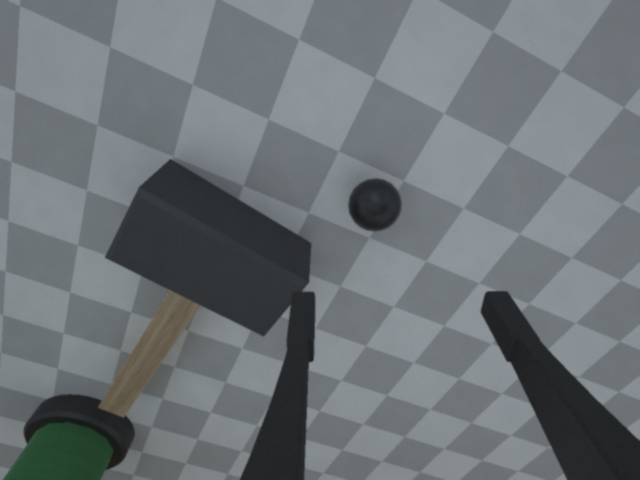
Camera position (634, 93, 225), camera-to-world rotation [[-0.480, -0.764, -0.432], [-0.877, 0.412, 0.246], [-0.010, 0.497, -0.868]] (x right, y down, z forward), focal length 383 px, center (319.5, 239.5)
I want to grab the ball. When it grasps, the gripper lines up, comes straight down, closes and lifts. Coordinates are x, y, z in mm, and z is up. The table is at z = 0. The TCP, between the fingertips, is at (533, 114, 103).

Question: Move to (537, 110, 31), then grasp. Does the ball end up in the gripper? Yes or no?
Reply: No

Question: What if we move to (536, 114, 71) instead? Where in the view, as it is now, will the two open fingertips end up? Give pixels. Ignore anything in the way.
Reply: (313, 254) and (455, 253)

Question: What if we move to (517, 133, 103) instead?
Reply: (295, 344) and (450, 344)

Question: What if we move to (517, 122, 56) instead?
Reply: (319, 273) and (445, 273)

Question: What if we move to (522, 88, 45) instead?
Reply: (370, 229) and (497, 228)

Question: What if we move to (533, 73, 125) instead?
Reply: (423, 299) and (631, 299)

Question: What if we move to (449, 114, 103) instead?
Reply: (397, 419) and (532, 419)

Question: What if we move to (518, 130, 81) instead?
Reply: (303, 309) and (443, 308)

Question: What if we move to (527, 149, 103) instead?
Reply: (252, 343) and (407, 343)
